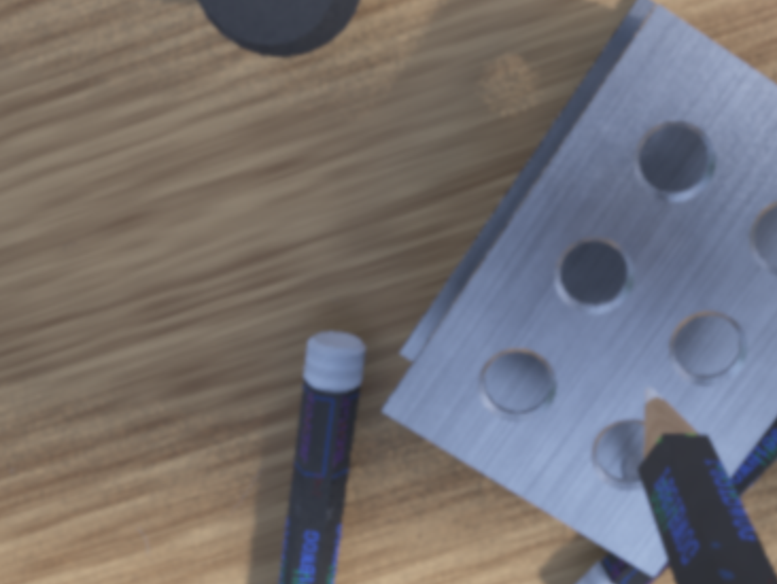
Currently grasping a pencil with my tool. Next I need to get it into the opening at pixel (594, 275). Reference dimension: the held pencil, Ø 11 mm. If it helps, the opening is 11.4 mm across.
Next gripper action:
Swing the pencil's back end 3° to the left, pivoting on its leading end. Shift the pencil 4 mm to the left and 8 mm toward the viewer. Then guide it straight in.
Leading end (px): (649,390)
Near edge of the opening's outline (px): (587,243)
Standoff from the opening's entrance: 34 mm
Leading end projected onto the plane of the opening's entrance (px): (630,315)
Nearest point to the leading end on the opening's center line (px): (606,343)
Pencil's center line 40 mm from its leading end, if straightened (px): (683,524)
